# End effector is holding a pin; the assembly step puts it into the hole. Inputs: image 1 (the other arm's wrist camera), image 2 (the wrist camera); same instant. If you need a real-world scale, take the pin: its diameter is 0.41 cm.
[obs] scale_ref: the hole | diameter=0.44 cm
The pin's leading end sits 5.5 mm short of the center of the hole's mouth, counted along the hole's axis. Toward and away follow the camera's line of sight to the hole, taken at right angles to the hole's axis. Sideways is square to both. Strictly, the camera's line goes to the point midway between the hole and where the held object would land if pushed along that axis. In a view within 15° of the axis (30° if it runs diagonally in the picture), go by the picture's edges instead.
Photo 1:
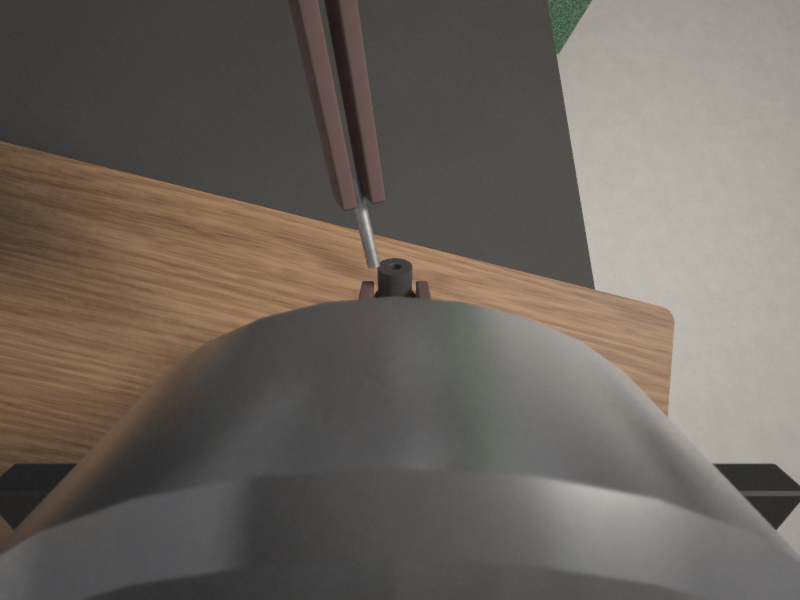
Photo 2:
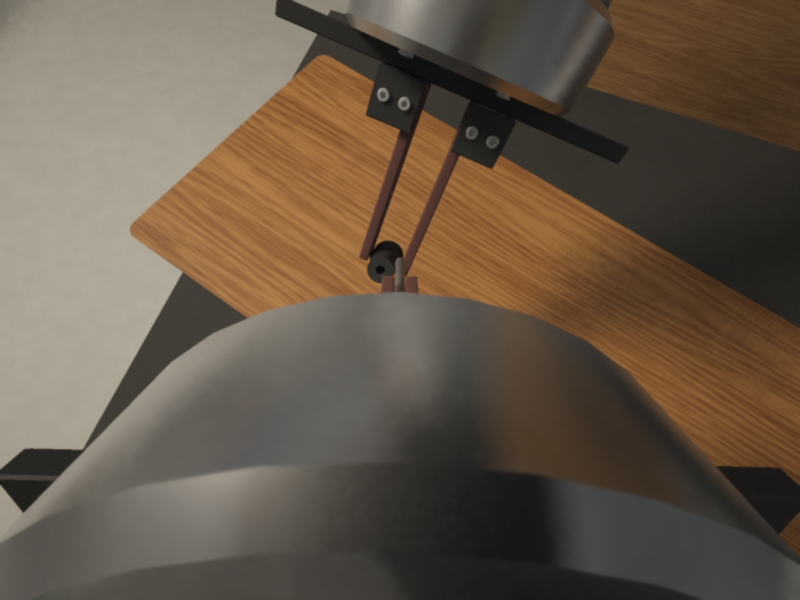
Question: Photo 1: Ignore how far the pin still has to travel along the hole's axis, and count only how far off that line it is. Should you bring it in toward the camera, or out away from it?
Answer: Out away from it
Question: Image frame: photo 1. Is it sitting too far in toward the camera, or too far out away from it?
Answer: Too far in toward the camera
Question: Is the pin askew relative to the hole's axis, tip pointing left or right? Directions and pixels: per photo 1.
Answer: right
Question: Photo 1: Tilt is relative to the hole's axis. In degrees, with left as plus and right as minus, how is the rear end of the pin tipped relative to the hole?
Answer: +11°
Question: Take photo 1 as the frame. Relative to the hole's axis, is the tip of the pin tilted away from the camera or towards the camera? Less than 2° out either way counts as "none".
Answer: towards
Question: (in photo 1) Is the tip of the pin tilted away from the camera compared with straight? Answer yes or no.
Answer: no
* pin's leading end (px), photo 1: (374, 266)
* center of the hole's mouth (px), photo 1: (394, 266)
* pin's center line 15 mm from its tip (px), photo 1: (363, 221)
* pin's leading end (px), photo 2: (400, 261)
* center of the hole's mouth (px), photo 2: (380, 270)
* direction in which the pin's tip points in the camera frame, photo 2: [0.03, -0.66, 0.75]
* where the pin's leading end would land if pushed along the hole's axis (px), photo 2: (402, 257)
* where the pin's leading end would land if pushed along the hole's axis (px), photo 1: (374, 280)
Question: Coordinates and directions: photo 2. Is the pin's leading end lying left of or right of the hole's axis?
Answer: right
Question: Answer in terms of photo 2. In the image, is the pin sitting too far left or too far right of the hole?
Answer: Right
